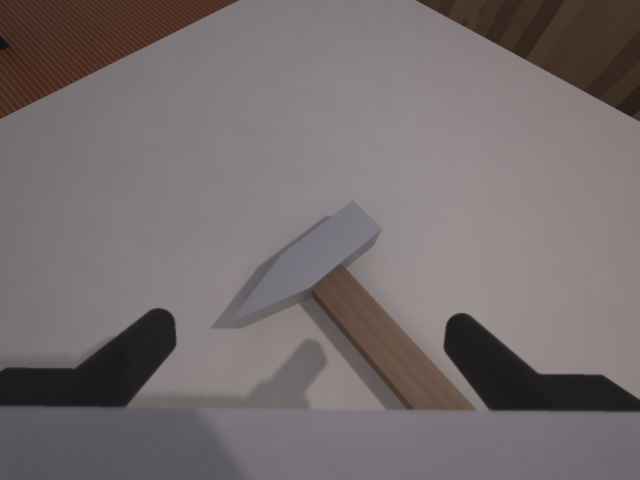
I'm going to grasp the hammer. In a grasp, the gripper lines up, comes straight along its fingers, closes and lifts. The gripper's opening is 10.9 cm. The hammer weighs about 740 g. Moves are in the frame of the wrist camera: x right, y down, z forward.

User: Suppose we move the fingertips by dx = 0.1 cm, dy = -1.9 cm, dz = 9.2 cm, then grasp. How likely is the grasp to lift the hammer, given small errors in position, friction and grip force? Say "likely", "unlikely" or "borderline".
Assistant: unlikely

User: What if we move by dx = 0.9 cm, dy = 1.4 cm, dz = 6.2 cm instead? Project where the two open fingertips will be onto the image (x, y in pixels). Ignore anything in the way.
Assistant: (240, 322) and (416, 324)

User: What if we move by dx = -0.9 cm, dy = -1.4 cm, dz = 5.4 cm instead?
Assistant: (205, 279) and (390, 282)

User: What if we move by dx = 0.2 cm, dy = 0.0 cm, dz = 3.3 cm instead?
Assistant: (211, 311) and (421, 314)

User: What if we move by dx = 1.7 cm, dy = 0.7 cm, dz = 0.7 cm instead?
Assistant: (224, 342) and (476, 345)
